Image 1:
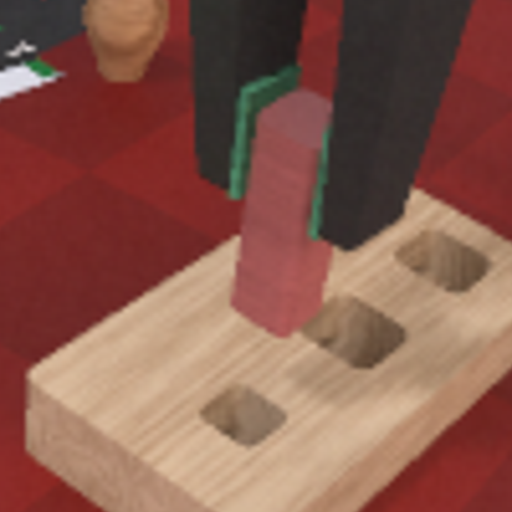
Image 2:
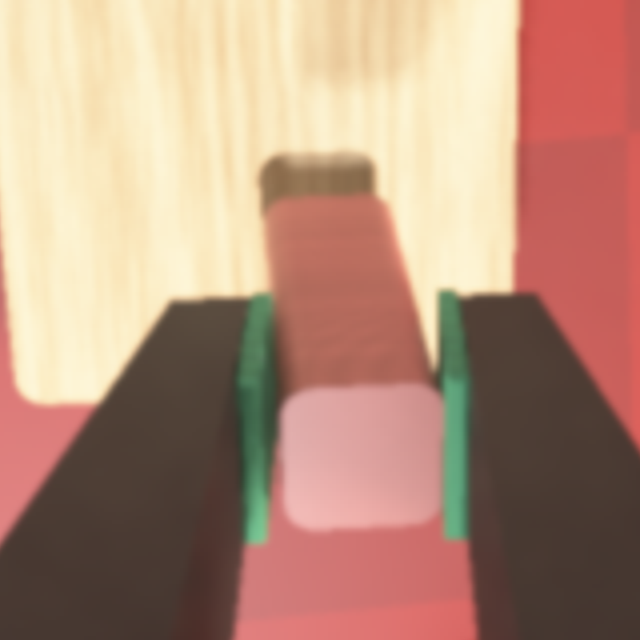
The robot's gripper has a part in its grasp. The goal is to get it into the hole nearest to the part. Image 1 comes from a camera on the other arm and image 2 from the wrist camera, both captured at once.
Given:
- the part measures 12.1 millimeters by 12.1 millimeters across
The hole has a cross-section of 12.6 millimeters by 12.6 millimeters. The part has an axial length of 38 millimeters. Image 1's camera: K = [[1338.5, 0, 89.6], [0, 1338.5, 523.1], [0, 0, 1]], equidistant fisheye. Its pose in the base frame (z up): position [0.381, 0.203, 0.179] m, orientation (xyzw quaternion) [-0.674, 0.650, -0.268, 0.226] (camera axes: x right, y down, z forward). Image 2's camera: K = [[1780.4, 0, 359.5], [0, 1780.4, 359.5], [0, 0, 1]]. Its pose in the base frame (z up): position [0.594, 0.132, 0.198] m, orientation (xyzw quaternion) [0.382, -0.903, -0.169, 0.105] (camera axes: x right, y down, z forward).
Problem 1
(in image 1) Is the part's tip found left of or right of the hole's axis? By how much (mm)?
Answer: right, 1.5 mm
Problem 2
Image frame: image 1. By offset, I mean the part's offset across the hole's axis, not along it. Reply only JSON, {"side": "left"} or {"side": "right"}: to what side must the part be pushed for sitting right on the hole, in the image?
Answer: {"side": "left"}
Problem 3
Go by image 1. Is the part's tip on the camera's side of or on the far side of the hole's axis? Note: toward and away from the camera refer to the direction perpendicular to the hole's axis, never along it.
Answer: far side
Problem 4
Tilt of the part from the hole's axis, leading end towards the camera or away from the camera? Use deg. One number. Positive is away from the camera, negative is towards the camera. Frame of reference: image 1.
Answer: 4
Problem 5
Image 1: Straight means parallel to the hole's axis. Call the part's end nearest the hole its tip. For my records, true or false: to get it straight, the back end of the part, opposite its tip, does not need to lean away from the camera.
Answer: False
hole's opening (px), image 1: (243, 415)
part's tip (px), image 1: (275, 305)
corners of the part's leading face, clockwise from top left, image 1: (224, 304), (269, 270), (326, 306), (282, 342)
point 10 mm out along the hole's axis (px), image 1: (252, 373)
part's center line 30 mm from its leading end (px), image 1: (301, 160)
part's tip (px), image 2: (329, 256)
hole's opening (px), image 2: (319, 209)
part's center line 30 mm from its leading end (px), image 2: (355, 409)
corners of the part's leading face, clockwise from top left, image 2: (262, 198), (393, 193), (394, 312), (267, 317)
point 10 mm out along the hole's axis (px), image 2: (323, 239)
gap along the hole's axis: 23.5 mm
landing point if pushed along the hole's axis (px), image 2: (319, 182)
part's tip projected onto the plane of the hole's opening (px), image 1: (254, 407)
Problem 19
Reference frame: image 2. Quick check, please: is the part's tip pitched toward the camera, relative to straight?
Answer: Yes
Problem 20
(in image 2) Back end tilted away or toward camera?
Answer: away
